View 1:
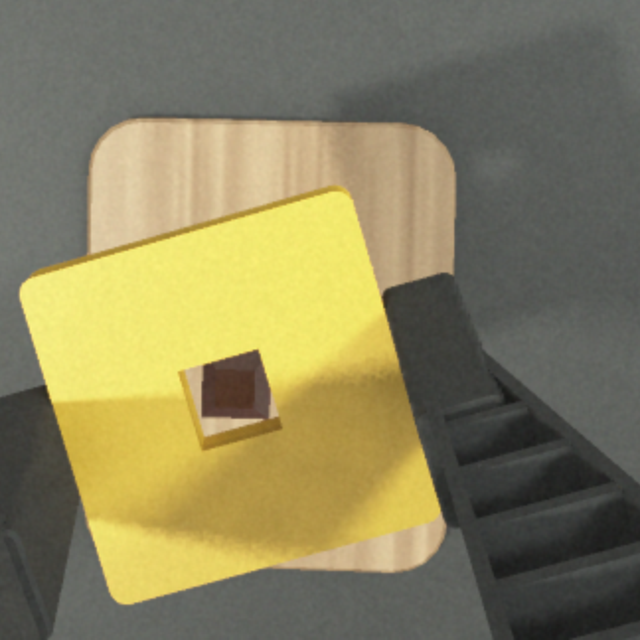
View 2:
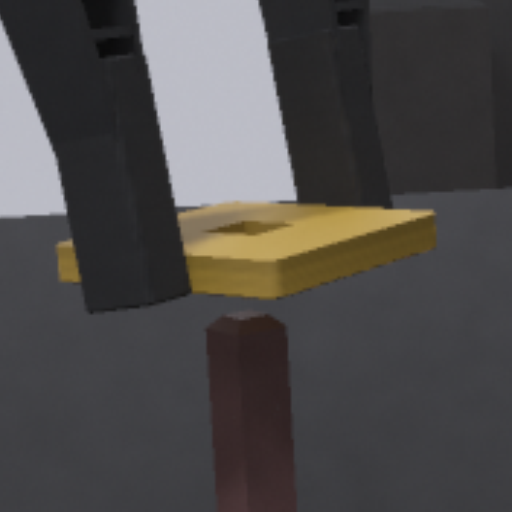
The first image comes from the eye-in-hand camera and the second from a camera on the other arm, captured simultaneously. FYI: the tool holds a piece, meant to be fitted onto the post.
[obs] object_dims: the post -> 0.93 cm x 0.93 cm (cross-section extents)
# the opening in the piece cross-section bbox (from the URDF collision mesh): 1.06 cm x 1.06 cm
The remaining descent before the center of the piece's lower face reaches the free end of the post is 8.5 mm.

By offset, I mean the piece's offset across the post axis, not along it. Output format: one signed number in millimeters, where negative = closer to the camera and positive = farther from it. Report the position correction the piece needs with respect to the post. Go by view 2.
2.3

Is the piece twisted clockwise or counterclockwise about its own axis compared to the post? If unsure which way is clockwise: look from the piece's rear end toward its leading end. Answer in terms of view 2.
counterclockwise

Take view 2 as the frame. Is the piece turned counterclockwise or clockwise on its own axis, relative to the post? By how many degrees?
counterclockwise, 17 degrees

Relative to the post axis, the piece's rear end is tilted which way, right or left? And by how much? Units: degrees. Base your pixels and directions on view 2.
0 degrees
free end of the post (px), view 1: [235, 389]
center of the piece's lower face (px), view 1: [232, 386]
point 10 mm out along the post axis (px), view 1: [231, 411]
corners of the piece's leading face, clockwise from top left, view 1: [24, 273], [346, 180], [440, 501], [120, 588]
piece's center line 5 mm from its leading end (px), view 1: [230, 398]
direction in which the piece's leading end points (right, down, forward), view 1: [0.04, -0.05, 1.00]
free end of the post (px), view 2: [245, 314]
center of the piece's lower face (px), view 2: [252, 263]
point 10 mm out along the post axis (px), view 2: [241, 252]
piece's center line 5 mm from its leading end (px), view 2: [249, 232]
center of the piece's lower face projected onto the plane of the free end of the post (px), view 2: [255, 317]
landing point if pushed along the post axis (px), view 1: [235, 369]
